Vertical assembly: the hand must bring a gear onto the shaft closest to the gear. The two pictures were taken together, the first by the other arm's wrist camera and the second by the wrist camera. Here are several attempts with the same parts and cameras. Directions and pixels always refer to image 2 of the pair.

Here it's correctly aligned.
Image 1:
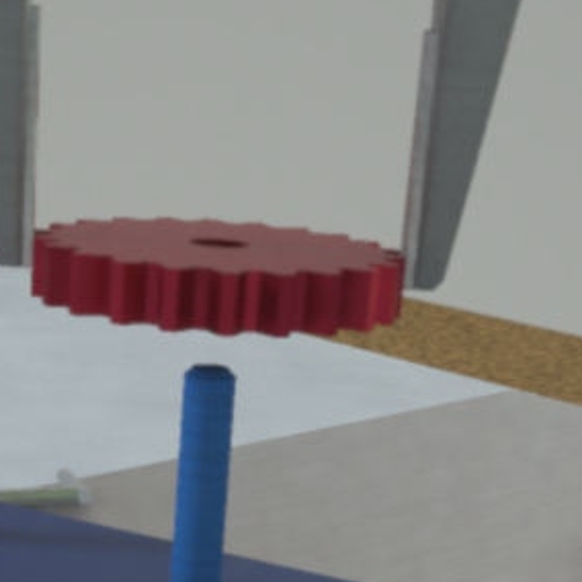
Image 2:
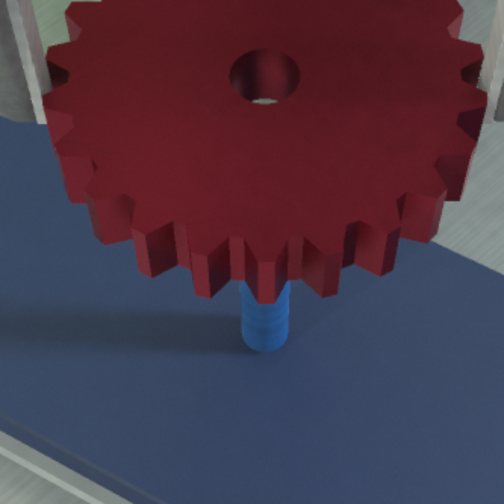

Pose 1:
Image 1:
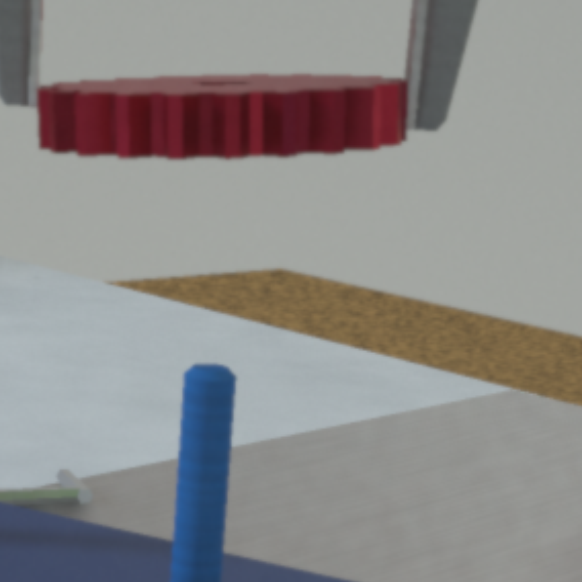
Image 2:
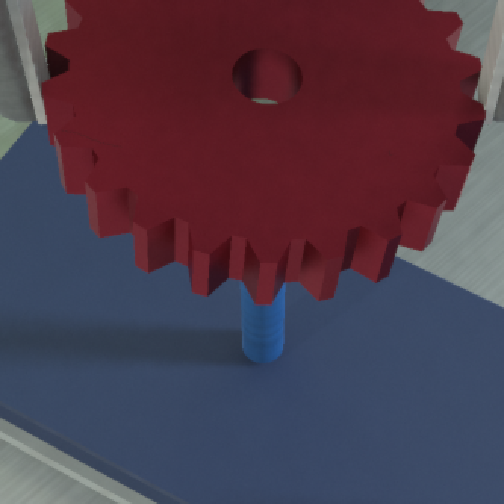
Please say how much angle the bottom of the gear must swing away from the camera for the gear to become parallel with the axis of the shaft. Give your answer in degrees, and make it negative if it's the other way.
-0.4
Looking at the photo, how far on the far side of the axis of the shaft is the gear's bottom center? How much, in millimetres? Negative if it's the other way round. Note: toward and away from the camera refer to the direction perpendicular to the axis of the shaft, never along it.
-10.6
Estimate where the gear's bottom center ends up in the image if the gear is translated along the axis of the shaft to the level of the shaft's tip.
(262, 270)
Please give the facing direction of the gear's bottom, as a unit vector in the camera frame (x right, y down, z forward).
[-0.08, 0.36, 0.93]

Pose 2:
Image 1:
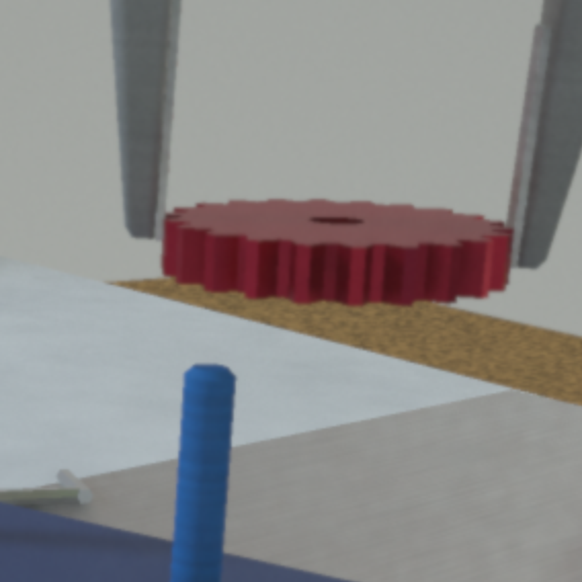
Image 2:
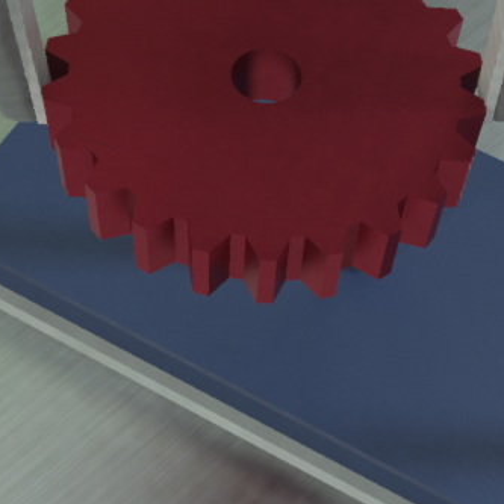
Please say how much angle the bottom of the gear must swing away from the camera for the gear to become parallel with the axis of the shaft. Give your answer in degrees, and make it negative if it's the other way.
0.5
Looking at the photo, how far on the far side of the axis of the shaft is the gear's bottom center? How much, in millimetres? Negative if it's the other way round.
-20.1
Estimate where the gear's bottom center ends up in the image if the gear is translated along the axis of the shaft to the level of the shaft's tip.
(261, 186)
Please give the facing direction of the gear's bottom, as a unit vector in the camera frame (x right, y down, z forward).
[-0.05, 0.37, 0.93]

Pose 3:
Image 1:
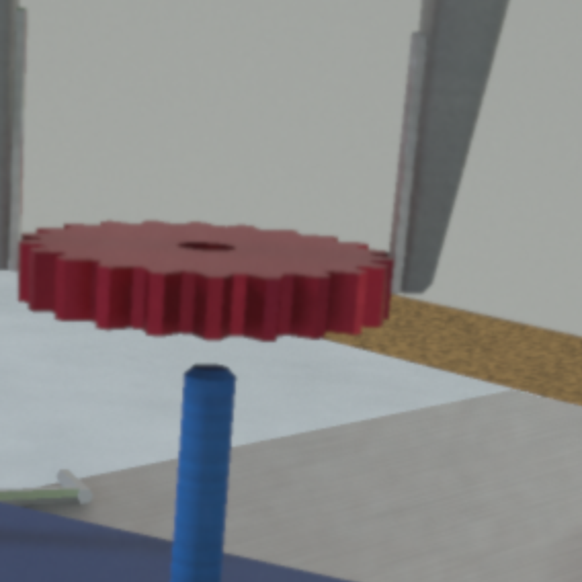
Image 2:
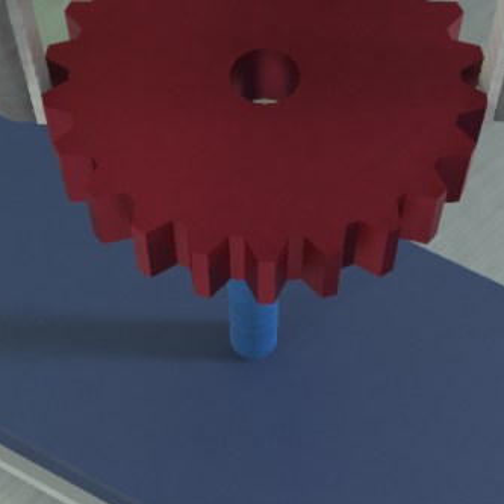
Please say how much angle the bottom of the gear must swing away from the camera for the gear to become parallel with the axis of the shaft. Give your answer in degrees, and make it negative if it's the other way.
0.0
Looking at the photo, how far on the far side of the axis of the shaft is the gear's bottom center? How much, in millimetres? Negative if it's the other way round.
1.3
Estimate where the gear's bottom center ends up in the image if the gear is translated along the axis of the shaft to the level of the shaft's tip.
(264, 174)
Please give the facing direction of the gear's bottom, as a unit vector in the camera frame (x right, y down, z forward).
[-0.01, 0.37, 0.93]

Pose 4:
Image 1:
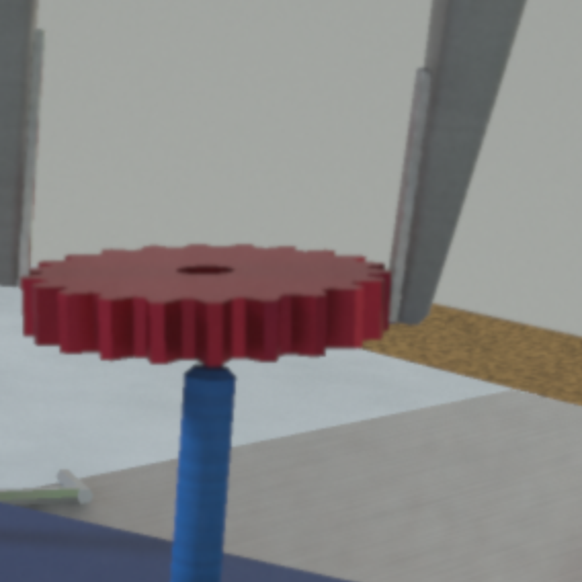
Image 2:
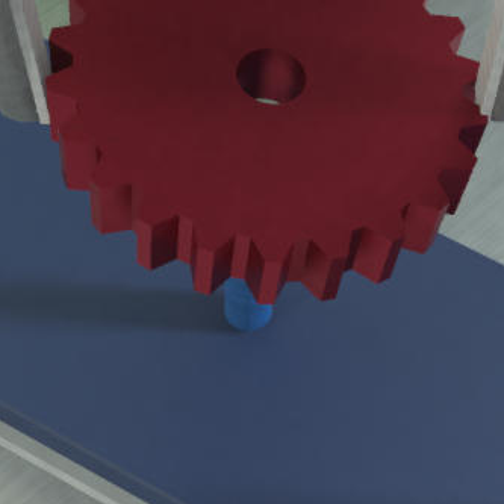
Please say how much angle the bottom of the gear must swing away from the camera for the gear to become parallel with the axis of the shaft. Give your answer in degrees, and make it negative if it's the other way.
0.2
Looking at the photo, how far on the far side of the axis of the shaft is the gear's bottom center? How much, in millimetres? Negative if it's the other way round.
-1.5
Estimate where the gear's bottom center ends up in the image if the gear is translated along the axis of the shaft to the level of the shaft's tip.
(262, 155)
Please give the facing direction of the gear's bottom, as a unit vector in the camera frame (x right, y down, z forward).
[-0.11, 0.36, 0.93]
